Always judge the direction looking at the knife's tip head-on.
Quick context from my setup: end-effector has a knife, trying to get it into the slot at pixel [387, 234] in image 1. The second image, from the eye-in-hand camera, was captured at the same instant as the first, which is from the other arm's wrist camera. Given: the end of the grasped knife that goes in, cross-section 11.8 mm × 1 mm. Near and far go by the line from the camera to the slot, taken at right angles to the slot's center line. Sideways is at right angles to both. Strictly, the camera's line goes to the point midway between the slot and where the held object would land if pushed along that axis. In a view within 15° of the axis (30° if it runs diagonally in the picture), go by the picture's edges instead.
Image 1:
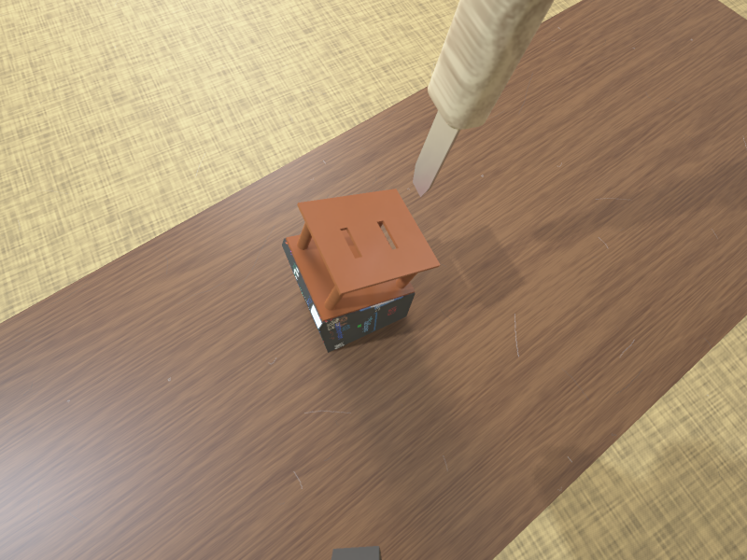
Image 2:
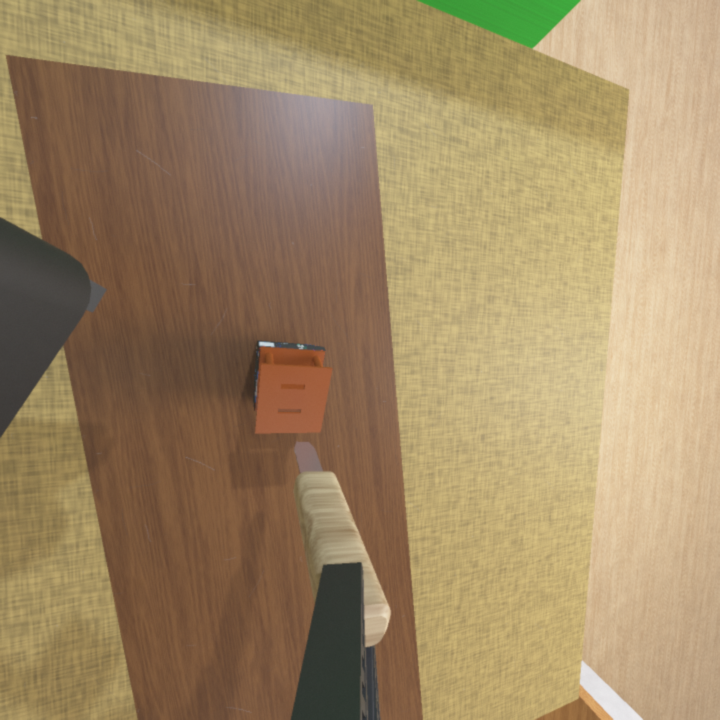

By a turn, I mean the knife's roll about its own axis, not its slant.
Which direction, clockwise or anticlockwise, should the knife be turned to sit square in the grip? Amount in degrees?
23.9° clockwise
